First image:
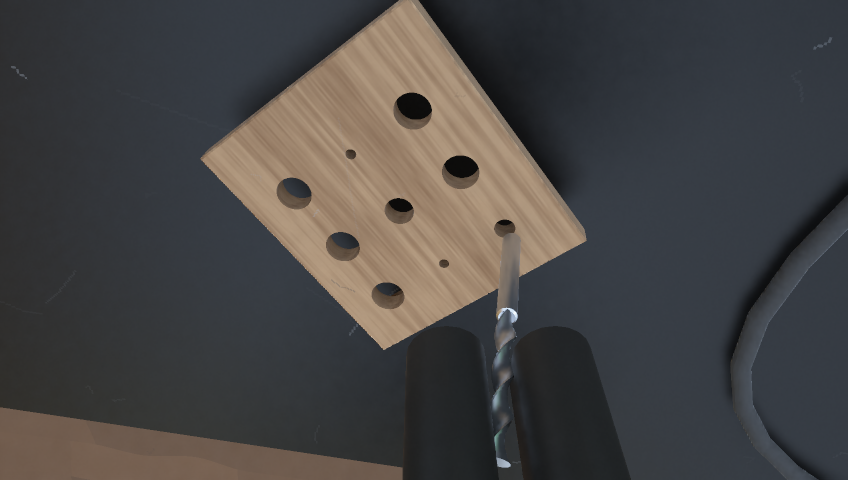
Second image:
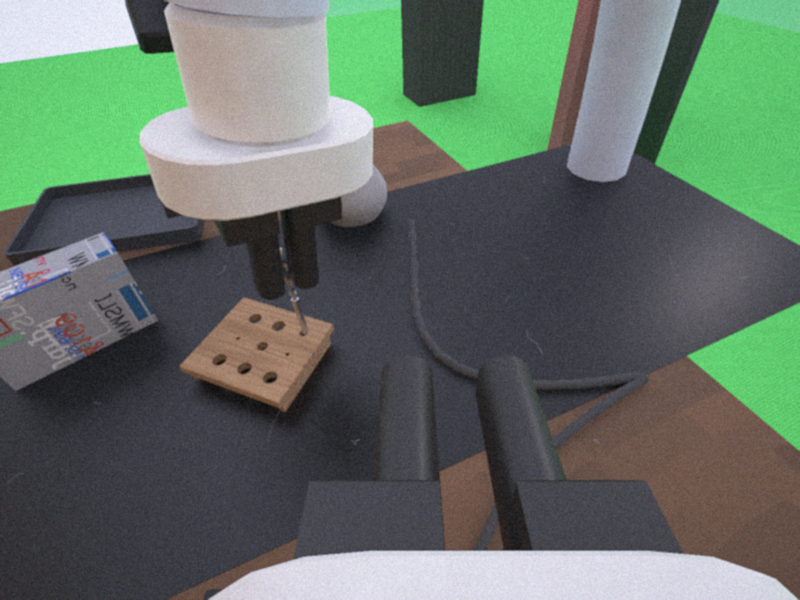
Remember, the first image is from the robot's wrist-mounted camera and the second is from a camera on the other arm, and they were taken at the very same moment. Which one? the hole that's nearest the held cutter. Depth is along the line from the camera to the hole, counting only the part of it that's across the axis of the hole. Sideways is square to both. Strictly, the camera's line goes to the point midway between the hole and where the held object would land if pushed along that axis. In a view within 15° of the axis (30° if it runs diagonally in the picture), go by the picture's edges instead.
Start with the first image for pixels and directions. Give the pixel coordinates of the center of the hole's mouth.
[504, 228]
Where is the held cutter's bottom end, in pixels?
[511, 239]
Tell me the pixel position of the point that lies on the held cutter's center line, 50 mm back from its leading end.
[501, 393]
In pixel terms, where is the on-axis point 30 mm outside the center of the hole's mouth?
[505, 307]
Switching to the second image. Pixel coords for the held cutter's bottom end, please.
[305, 331]
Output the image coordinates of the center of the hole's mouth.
[302, 333]
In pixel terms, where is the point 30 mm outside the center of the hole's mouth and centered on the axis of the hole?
[293, 298]
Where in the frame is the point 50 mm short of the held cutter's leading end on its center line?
[285, 270]
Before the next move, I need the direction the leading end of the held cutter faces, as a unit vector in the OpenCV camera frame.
[0.06, 0.69, 0.72]
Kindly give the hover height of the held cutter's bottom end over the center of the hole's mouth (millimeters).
2 mm
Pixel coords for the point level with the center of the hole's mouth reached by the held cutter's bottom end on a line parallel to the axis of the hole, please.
[306, 333]
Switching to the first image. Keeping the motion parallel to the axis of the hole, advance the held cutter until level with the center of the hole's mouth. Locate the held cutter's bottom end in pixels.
[511, 234]
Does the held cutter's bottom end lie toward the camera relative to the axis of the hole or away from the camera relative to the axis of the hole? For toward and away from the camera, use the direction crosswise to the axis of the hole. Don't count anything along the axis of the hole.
Away
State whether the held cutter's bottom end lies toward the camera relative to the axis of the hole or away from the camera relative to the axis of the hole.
Away
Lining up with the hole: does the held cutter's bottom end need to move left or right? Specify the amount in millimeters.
Left, 2 mm
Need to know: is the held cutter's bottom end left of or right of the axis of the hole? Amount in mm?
Right, 2 mm
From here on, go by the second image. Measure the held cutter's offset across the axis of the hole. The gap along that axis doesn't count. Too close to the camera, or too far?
Too close.
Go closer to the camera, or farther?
Farther.
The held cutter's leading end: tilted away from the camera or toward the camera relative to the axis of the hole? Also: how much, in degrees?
Away, 1°
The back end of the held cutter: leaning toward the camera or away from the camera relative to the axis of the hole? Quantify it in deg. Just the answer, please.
Toward, 1°
